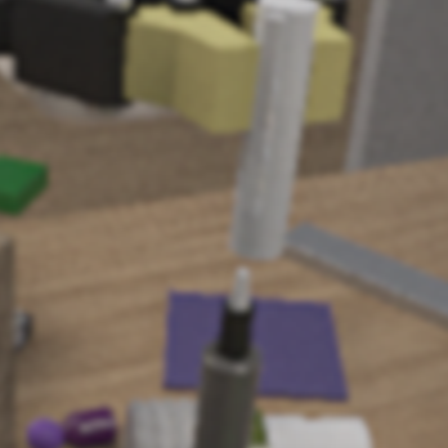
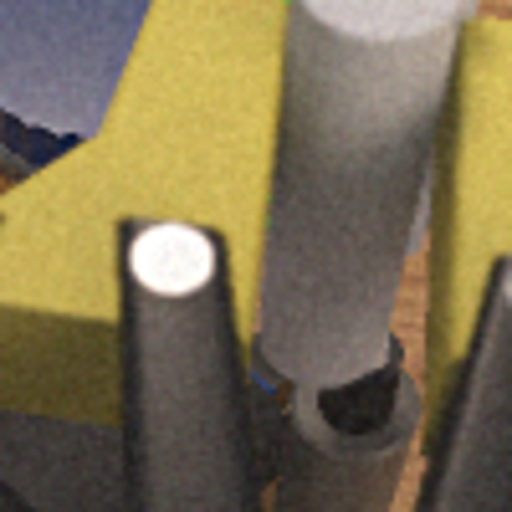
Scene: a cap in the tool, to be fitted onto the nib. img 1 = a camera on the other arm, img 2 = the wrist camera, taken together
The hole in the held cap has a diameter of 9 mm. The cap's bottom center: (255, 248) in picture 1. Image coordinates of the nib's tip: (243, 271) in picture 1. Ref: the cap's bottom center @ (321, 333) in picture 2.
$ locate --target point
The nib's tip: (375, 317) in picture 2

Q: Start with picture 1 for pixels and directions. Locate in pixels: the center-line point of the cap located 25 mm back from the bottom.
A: (270, 141)
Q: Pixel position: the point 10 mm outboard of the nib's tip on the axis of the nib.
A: (249, 230)
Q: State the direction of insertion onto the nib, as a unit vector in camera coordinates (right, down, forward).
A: [-0.10, 0.90, 0.42]
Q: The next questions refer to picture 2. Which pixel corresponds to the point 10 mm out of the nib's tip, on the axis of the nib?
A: (386, 268)
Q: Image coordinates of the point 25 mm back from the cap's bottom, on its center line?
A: (344, 198)
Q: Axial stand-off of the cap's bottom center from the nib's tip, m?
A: 0.0029 m
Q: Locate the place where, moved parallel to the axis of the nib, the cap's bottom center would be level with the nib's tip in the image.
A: (319, 346)
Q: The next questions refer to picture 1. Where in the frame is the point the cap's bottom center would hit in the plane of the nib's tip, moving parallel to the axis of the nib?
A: (254, 259)
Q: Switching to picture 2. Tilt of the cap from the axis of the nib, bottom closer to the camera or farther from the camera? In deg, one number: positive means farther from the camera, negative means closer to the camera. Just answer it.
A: 0
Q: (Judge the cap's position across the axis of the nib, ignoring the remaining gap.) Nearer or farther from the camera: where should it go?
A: farther
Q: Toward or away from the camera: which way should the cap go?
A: Away from the camera
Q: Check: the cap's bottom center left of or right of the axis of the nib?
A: left
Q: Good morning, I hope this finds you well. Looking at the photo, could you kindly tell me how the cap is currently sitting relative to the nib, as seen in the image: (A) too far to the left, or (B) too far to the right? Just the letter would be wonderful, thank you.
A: A
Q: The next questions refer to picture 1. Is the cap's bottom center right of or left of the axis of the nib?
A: right
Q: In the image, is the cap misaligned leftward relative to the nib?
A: No
